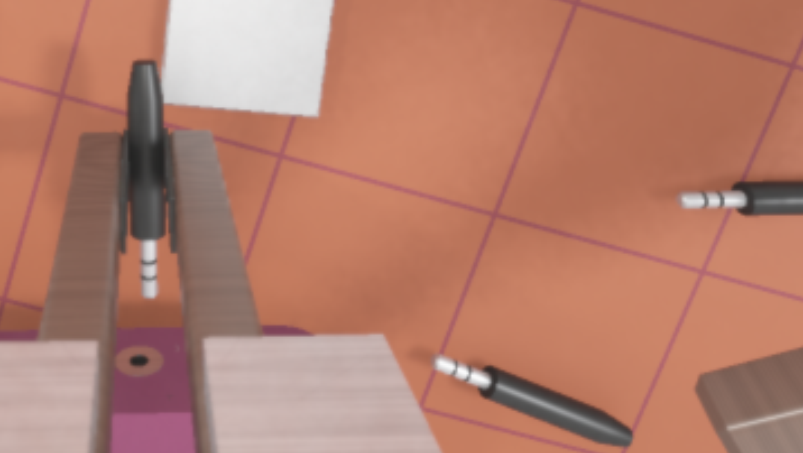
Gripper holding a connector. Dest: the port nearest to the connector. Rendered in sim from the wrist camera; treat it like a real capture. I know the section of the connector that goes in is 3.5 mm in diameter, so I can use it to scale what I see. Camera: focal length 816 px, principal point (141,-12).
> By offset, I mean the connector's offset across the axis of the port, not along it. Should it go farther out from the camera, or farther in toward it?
Farther in toward the camera, 6.4 mm.
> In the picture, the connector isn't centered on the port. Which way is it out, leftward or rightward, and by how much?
Rightward, 2.4 mm
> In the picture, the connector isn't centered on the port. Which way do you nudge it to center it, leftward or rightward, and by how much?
Leftward, 2.4 mm
